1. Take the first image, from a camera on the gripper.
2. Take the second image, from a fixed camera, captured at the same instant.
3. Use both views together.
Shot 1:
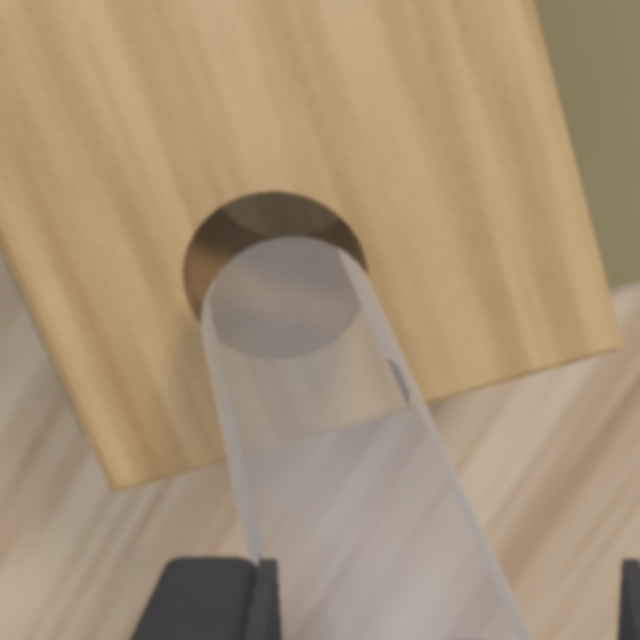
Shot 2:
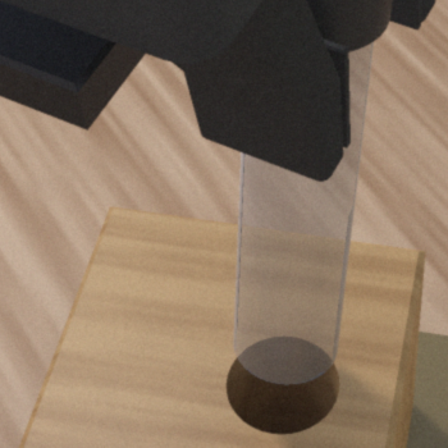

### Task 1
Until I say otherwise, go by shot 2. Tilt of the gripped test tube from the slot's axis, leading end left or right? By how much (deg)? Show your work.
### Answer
Leading end at [285, 346]
50 mm back along its center line: [302, 136]
If it were straight, that would be at [276, 166]
The difference has a component of 27.5 px right
At about 6.4 px/mm, that's 27.5 / 6.4 = 4.3 mm
Its tail end leans asin(4.3 / 50) = 5° that way, so its leading end points left
So: left, 5°
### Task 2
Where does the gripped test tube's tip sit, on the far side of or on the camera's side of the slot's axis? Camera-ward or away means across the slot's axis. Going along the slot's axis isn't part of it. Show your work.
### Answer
Shot 2: leading end at [285, 346], slot at [282, 383]
Shot 1: leading end at [288, 314], slot at [275, 277]
Let g be the gap along the axis, d the offset away from shot 2's camera, and s the offset to the right in shot 2
s ≈ 0.9 mm
In shot 2 it looks 6.6 mm out along the axis: 0.53 g + 0.85 d = 6.6
In shot 1 it looks 3.9 mm out along the axis: 0.4 g - 0.55 d + 0.73 s = 3.9
Solving: g = 10.1 mm, d = 1.5 mm
So: far side
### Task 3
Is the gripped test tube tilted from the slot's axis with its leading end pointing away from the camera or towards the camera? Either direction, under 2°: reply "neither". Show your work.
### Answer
If it were straight, the gripped test tube would be seen about 33° from end-on
It's seen about 41° from end-on
Its tail end leans 41 - 33 = 8° away from the camera, so its leading end points towards the camera
So: towards
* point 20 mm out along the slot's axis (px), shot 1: [269, 354]
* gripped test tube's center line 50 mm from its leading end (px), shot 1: [373, 574]
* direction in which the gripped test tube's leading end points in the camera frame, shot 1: [-0.23, -0.43, 0.87]
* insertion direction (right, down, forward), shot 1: [-0.07, -0.43, 0.90]
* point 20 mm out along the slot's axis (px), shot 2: [279, 323]
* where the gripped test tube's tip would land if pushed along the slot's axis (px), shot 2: [287, 376]
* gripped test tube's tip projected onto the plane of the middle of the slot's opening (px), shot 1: [290, 277]
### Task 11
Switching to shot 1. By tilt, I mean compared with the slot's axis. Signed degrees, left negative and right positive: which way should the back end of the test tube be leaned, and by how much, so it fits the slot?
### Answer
-9°
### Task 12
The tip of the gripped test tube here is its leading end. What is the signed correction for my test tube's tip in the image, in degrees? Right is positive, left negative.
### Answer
9°
